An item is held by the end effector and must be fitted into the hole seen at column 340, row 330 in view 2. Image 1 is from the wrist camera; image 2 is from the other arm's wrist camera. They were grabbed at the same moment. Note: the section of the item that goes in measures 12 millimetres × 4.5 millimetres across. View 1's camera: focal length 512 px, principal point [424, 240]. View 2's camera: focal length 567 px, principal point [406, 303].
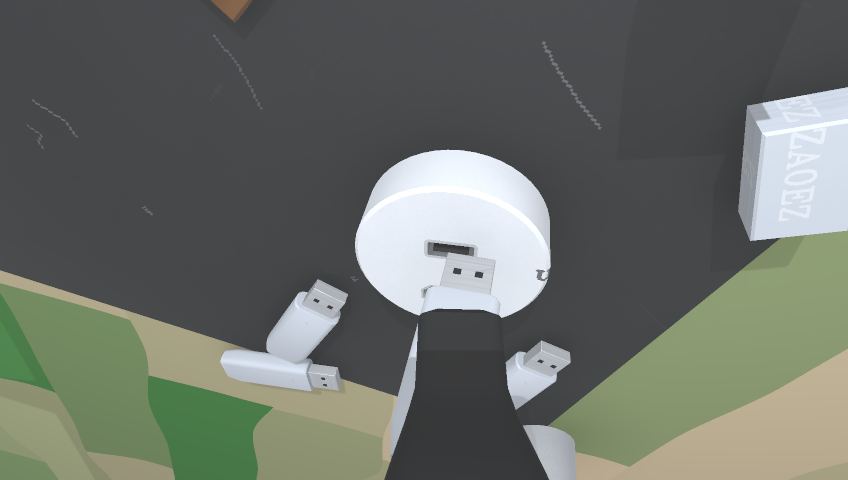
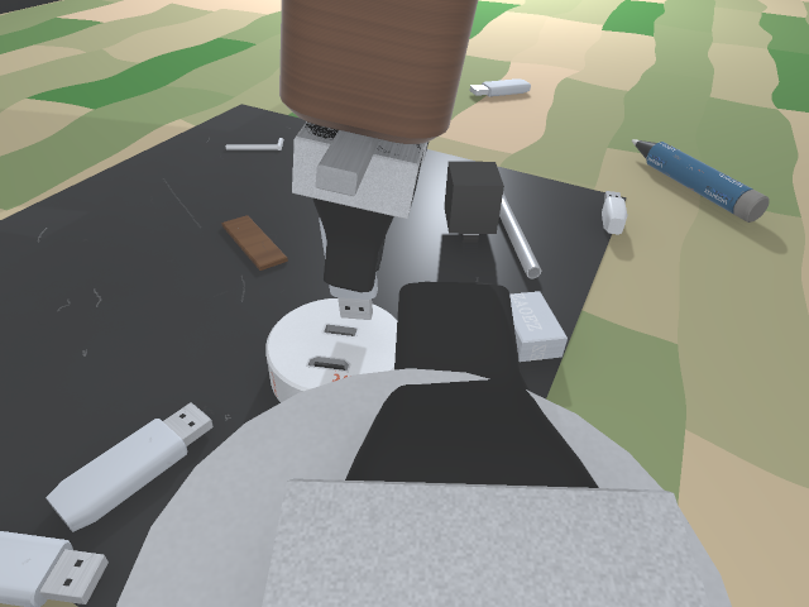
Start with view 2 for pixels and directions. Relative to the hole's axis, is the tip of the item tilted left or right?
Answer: Right
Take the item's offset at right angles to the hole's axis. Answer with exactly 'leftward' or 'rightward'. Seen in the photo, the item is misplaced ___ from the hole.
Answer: rightward
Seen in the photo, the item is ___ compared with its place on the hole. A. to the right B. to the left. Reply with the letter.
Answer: A
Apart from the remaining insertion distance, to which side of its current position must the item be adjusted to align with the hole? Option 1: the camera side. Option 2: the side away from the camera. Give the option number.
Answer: 1
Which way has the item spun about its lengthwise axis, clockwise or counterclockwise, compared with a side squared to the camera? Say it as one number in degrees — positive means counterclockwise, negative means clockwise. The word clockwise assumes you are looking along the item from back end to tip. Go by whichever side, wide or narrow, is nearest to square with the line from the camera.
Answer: -16.5
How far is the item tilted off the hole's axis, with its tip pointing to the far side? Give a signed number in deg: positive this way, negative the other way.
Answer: 2.2
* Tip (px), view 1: [471, 261]
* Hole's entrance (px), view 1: [450, 251]
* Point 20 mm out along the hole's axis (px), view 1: [439, 310]
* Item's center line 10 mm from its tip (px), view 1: [464, 292]
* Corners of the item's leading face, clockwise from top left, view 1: [448, 251], [495, 259], [494, 270], [447, 263]
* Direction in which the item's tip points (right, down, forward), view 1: [0.22, -0.72, 0.66]
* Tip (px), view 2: [356, 315]
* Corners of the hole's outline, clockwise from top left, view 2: [326, 324], [357, 328], [354, 336], [323, 332]
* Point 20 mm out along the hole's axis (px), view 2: [338, 290]
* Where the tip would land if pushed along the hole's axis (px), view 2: [357, 326]
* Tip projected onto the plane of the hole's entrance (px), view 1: [473, 244]
